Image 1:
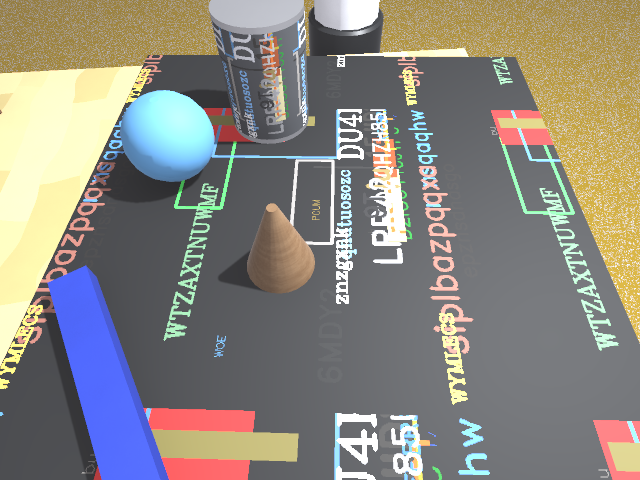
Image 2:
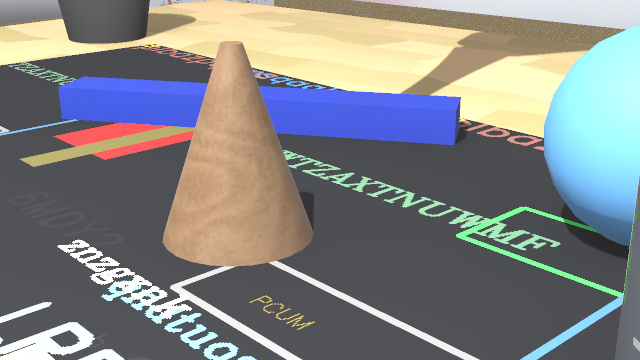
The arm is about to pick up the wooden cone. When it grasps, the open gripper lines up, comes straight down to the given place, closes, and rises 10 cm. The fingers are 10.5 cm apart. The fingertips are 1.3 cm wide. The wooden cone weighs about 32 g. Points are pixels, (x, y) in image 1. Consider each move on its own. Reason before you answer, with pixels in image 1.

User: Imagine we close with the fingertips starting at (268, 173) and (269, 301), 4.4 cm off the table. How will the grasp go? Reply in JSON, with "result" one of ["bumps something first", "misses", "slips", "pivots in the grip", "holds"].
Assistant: Way in: clear.
The fingers overlap it by 2.2 cm from their tips.
Width at the pads: 2.1 cm
Once gripped, the pads press on it about 20° from head-on.
Weight: about 32 g
Center of mass: (278, 249), 0.4 cm horizontally from the middle of where it's gripped
The pads can hold that.
Answer: {"result": "holds"}

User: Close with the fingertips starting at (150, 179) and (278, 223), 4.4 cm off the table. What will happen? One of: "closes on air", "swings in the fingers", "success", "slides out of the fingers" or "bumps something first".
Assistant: Way in: a finger hits the wooden cone at (277, 206).
Answer: bumps something first
